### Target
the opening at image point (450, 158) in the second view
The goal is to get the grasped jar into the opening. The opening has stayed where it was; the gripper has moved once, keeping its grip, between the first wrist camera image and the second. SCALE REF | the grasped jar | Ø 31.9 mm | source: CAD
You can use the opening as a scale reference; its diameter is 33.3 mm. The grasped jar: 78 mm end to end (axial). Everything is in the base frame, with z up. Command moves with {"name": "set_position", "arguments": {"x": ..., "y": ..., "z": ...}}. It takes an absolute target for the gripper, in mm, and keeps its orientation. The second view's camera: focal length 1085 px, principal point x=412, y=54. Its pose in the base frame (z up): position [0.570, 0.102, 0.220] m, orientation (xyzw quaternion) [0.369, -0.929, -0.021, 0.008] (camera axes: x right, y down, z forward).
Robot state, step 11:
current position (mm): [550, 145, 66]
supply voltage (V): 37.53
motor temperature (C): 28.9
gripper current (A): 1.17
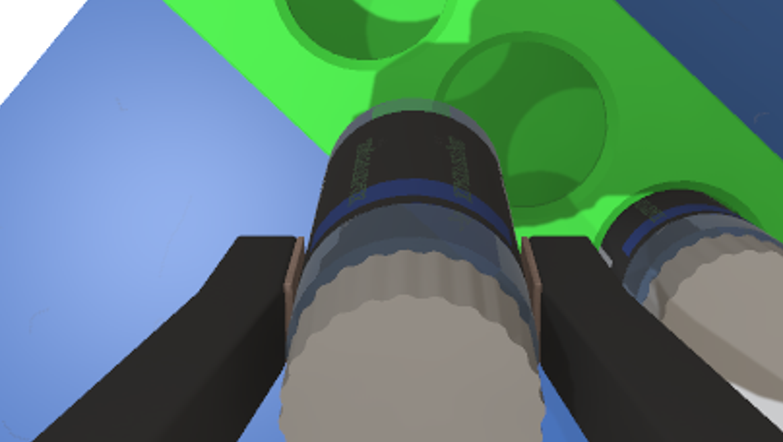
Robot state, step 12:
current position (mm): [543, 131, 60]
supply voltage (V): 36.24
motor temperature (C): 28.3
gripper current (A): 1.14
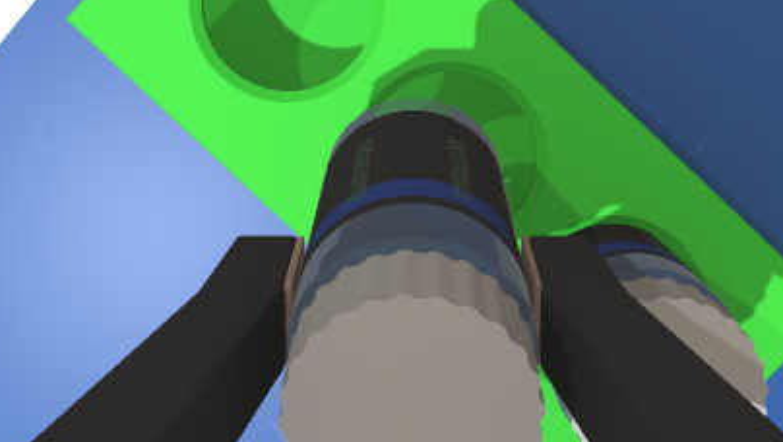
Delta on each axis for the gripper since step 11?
[-7, -14, -6]
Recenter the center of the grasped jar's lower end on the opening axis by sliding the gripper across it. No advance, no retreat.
{"name": "set_position", "arguments": {"x": 539, "y": 124, "z": 60}}
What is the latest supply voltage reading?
36.24 V
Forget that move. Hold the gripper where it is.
{"name": "set_position", "arguments": {"x": 543, "y": 131, "z": 60}}
